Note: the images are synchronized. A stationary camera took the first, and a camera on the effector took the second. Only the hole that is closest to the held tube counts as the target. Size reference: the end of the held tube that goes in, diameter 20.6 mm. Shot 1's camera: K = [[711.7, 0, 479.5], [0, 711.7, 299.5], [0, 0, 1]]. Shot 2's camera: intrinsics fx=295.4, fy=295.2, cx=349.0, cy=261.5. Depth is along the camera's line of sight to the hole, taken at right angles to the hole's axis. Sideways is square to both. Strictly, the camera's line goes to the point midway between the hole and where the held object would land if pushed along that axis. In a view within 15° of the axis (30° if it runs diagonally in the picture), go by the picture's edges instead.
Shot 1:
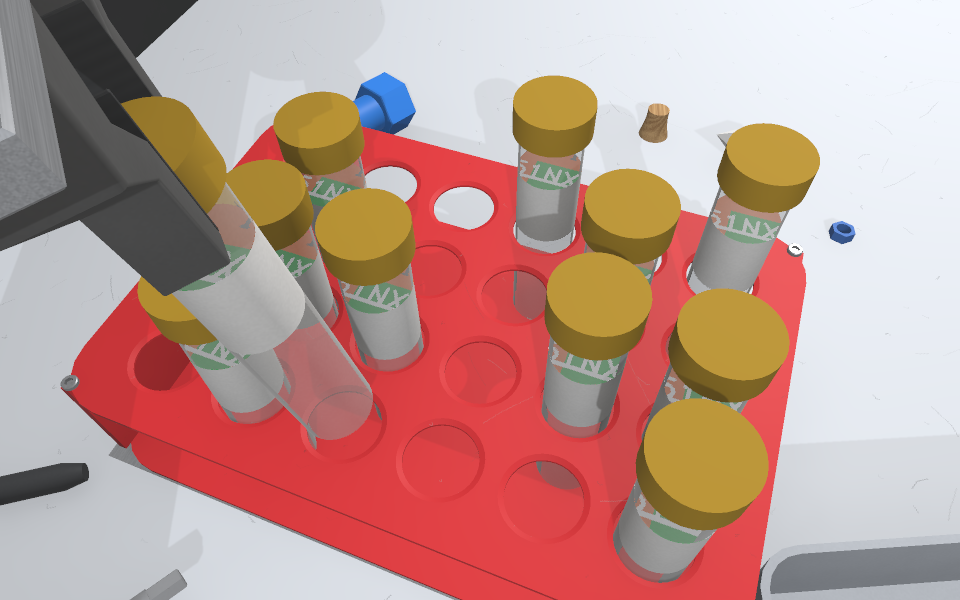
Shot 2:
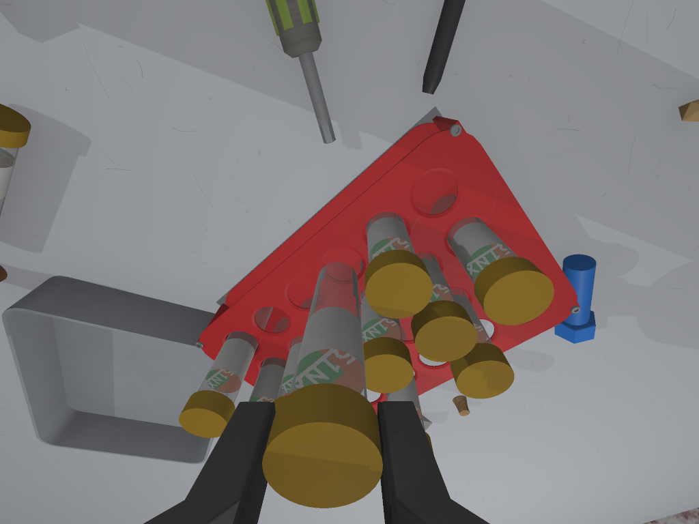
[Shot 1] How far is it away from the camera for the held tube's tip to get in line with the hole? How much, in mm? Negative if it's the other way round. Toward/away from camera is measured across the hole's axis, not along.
2.1
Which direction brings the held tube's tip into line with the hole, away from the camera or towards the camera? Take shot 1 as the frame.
away
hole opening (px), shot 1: [343, 423]
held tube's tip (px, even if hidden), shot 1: [338, 406]
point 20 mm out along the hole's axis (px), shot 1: [331, 390]
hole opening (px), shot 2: [343, 265]
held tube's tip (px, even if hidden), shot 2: [337, 279]
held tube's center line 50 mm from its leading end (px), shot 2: [333, 332]
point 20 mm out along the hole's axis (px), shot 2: [341, 285]
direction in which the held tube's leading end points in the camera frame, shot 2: [-0.01, -0.33, 0.94]
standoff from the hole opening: 14.5 mm
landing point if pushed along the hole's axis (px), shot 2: [339, 265]
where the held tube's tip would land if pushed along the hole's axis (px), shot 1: [347, 428]
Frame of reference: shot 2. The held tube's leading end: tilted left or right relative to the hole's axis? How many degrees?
left, 1 degree
